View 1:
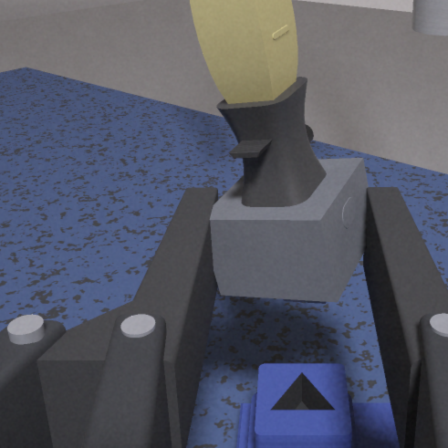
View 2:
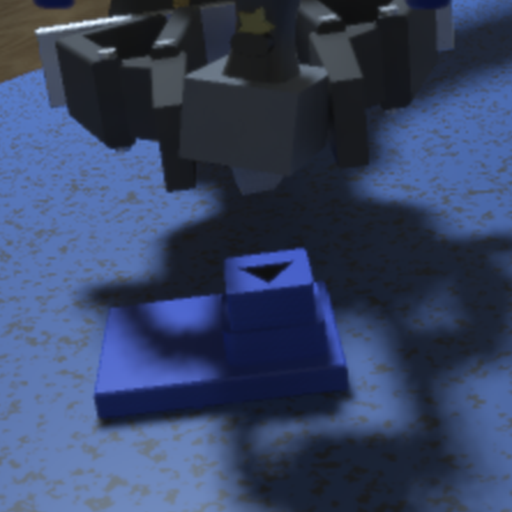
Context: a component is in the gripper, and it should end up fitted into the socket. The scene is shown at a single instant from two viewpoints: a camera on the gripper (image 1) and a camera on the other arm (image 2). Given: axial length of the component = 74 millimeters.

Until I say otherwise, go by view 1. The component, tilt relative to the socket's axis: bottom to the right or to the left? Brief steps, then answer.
Bottom at (309, 295)
50 mm back along its center line: (257, 70)
If it were straight, that would be at (311, 65)
The difference has a component of 53.6 px to the left
At about 5.4 px/mm, that's 53.6 / 5.4 = 9.9 mm
Its top leans asin(9.9 / 50) = 11° that way, so its bottom points to the right
So: Right
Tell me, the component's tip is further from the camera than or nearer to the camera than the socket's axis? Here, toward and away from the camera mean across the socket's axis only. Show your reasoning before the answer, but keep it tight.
View 1: bottom at (309, 295), socket at (302, 396)
View 2: bottom at (251, 188), socket at (267, 270)
Let g be the gap along the axis, d the offset away from view 1's camera, and s the offset to the right in view 1
s ≈ 1.4 mm
In view 1 it looks 20.6 mm out along the axis: 0.75 g + 0.67 d = 20.6
In view 2 it looks 18.9 mm out along the axis: 0.92 g - 0.38 d + 0.01 s = 18.9
Solving: g = 22.7 mm, d = 5.3 mm
So: Further
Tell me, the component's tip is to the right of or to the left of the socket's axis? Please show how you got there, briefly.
Bottom at (309, 295), socket at (302, 396)
Gap along the axis ≈ 22.7 mm
Pushed straight in, it lands at (308, 379)
Its miss has a component of 6.0 px to the right
Scale that way ≈ 4.47 px/mm
Offset = 6.0 / 4.47 = 1.3 mm
So: Right
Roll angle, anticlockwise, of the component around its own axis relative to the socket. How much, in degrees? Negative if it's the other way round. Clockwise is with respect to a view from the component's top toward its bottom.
-22
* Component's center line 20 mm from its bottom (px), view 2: (259, 100)
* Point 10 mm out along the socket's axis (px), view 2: (262, 231)
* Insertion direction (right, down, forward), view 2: [0.15, 0.88, 0.45]
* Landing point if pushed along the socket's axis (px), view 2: (261, 280)
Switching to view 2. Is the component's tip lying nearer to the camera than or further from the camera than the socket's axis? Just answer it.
Nearer
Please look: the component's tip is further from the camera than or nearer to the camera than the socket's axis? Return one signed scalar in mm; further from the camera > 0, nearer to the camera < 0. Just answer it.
-5.5
